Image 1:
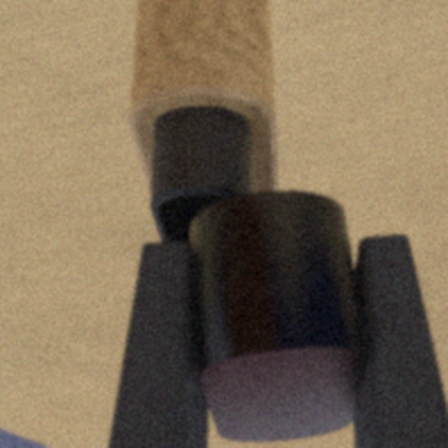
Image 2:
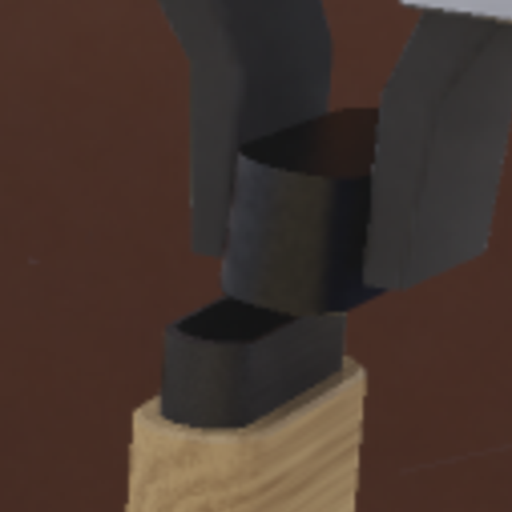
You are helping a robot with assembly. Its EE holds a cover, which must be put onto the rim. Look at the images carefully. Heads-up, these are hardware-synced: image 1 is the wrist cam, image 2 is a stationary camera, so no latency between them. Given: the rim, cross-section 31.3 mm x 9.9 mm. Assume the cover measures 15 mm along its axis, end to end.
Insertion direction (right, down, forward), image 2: [-0.05, 0.96, 0.26]
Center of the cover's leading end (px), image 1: (270, 268)

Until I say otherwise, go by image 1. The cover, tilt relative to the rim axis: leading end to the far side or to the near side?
Far side
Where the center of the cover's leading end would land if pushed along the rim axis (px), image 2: (328, 310)

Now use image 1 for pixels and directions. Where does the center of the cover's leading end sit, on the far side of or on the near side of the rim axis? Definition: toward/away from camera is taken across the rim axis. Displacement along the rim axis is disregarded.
Near side

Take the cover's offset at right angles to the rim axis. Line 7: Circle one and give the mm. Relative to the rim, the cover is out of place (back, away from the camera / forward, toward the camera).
Forward, toward the camera, 4 mm

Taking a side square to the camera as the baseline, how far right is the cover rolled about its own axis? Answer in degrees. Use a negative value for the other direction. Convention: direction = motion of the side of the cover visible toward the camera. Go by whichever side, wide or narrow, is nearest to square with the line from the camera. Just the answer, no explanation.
1.4

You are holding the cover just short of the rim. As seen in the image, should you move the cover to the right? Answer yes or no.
No

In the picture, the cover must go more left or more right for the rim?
More left
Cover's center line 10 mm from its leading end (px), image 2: (345, 183)

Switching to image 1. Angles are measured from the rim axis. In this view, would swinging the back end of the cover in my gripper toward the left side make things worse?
No

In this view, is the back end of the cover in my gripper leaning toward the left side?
No
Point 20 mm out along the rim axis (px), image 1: (210, 430)
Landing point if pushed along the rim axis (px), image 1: (269, 234)
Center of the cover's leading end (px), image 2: (331, 275)
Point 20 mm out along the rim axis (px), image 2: (273, 121)
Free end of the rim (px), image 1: (210, 249)
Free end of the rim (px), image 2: (259, 307)
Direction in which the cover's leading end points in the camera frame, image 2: [-0.12, 0.96, 0.27]
